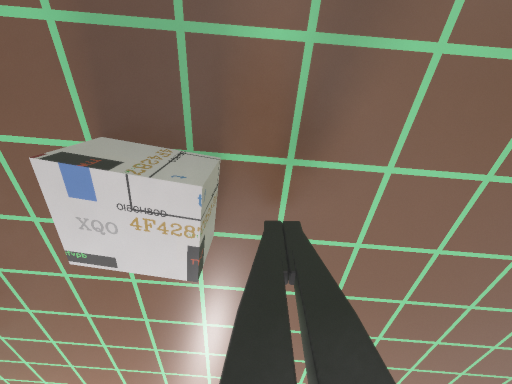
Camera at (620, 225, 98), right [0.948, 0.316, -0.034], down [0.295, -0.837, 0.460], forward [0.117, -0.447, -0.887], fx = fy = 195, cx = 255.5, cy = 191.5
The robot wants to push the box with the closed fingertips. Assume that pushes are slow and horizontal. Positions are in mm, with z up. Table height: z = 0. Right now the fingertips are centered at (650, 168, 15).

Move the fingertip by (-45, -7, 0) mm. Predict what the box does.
It slides along with almost no turn.
